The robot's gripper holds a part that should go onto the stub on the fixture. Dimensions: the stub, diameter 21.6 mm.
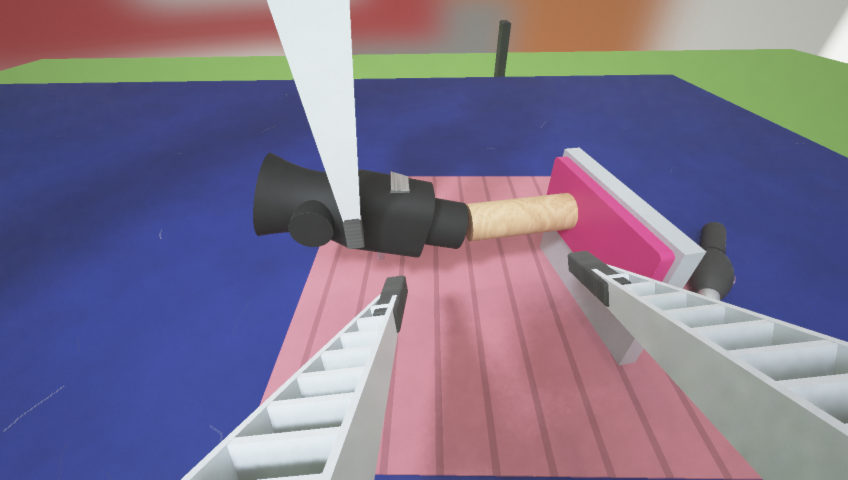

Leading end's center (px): (460, 225)
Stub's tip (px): (467, 222)
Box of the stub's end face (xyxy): [462, 204, 473, 241]
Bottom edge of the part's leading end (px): (456, 249)
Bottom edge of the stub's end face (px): (469, 241)
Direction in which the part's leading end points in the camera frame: [0.97, 0.15, 0.21]
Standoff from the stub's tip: 5 mm
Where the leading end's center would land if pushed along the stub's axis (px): (469, 224)
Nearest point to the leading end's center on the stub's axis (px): (458, 223)
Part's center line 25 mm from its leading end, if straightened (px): (416, 231)
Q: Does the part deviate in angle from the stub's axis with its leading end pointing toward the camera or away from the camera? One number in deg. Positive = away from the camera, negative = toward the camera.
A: +5
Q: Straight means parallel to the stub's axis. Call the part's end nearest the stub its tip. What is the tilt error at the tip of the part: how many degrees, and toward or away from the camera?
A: 5° away from the camera
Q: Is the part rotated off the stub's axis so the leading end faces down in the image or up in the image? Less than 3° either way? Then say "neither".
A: Down
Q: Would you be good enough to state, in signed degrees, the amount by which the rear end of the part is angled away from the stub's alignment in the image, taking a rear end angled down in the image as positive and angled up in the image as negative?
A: -15°
